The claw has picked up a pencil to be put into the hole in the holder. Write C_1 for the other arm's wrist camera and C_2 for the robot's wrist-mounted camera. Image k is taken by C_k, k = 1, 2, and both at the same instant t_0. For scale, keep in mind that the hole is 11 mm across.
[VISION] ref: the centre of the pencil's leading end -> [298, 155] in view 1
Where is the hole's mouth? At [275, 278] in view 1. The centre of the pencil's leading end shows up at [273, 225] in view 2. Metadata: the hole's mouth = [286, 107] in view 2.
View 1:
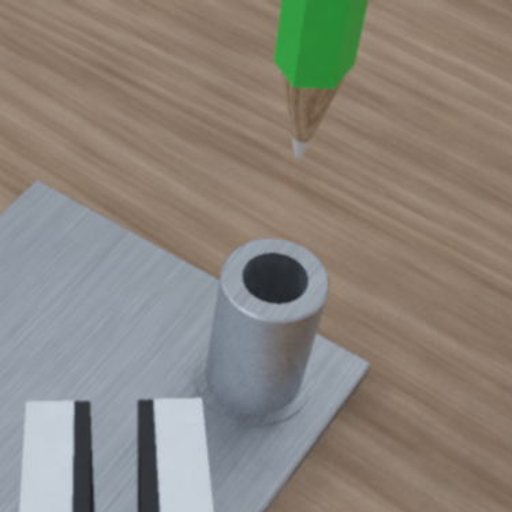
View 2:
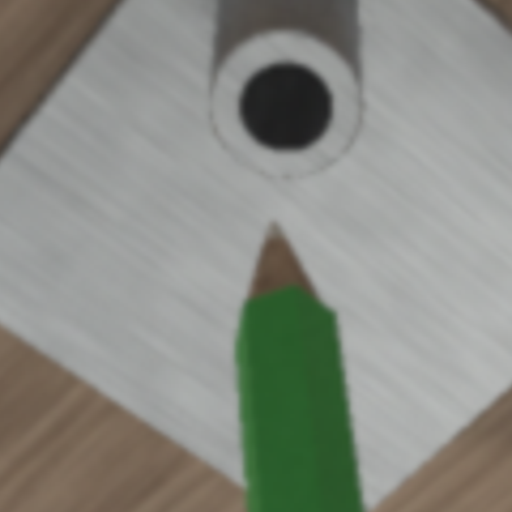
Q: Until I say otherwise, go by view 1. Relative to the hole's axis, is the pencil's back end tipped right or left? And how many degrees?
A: 2 deg left
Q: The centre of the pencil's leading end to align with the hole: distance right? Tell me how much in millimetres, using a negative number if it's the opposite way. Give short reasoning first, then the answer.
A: Leading end at [298, 155], hole at [275, 278]
Gap along the axis ≈ 26.5 mm
Pushed straight in, it lands at [272, 273]
Its miss has a component of 3.8 px left
Scale that way ≈ 6.08 px/mm
Offset = 3.8 / 6.08 = 0.6 mm
So: 0.6
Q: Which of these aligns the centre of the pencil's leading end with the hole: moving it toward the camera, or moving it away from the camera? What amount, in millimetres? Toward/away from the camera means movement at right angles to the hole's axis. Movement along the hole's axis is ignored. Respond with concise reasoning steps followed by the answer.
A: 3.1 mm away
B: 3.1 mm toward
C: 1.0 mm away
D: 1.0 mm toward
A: View 1: leading end at [298, 155], hole at [275, 278]
View 2: leading end at [273, 225], hole at [286, 107]
Let g be the gap along the axis, d the offset away from view 1's camera, and s the offset to the right in view 1
s ≈ -0.6 mm
In view 1 it looks 18.0 mm out along the axis: 0.65 g + 0.76 d = 18.0
In view 2 it looks -1.1 mm across the axis (right is positive): -0.95 d + 0.31 s = -1.1
Solving: g = 26.6 mm, d = 1.0 mm
So: D
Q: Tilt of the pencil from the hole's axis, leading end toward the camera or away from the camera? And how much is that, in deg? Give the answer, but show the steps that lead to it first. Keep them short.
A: If it were straight, the pencil would be seen about 47° from end-on
It's seen about 42° from end-on
Its back end leans 47 - 42 = 5° toward the camera, so its leading end points away from the camera
So: 5 deg away
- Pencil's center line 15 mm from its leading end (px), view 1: [311, 80]
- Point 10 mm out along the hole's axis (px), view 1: [284, 237]
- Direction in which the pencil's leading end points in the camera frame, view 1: [0.05, 0.48, 0.88]
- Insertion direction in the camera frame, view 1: [-0.01, 0.54, 0.84]
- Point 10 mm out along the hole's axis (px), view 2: [285, 148]
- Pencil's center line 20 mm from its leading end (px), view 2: [286, 340]
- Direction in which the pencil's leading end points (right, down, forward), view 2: [-0.07, -0.74, 0.67]
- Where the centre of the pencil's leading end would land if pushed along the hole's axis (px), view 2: [276, 110]
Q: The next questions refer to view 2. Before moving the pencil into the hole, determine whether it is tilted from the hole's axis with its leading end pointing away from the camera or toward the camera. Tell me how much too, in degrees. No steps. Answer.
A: 4 deg toward
